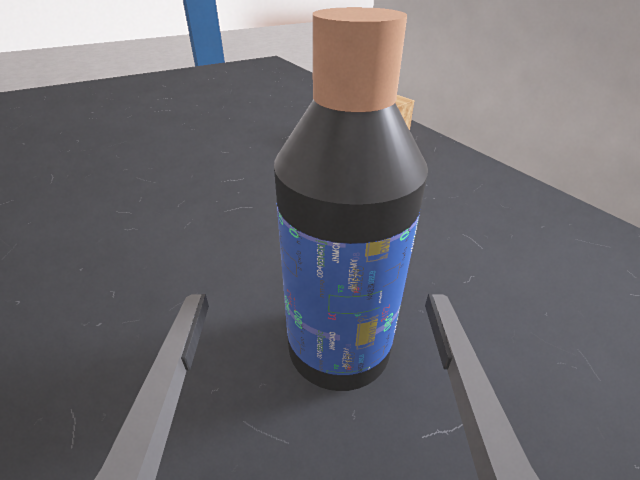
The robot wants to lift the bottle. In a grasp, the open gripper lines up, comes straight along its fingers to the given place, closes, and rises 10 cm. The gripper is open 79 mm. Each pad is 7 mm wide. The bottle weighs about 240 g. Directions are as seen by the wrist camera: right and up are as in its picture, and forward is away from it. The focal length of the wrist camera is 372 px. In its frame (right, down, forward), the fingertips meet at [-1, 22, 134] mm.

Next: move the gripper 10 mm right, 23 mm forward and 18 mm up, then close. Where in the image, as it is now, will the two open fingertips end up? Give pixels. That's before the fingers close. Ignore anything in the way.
[247, 247] and [433, 247]

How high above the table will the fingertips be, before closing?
78 mm

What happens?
It's held firmly, and lifts cleanly.
